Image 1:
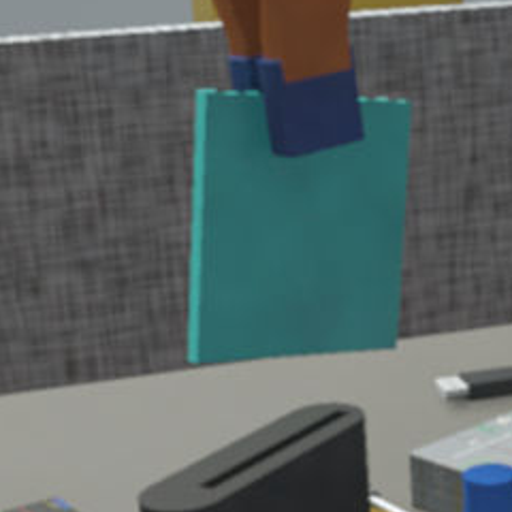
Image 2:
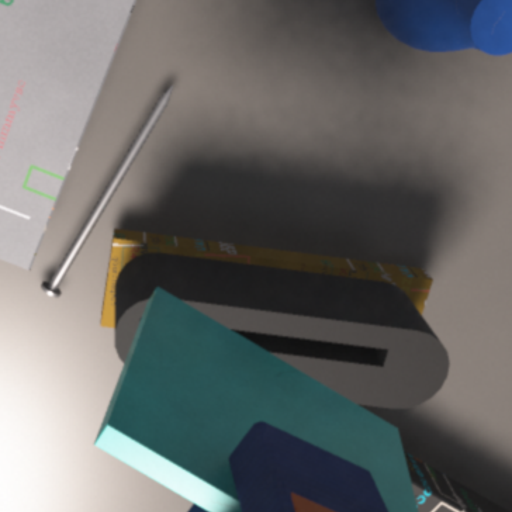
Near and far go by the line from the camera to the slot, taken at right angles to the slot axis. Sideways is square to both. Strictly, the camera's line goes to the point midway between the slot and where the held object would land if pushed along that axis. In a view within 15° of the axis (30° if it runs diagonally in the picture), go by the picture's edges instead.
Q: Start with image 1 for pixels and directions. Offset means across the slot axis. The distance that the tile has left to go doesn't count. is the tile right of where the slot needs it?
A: yes

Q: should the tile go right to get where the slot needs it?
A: no

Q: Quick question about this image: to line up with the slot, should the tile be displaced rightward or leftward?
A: It should be displaced leftward.

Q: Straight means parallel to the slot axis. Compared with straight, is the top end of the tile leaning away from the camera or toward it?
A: Away

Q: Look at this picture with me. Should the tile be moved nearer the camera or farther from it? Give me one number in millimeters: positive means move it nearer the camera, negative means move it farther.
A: -1.8 mm

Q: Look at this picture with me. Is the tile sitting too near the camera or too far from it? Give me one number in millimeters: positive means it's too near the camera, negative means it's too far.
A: +1.8 mm

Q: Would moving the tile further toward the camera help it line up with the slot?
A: No

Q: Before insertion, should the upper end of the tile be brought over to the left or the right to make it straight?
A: left
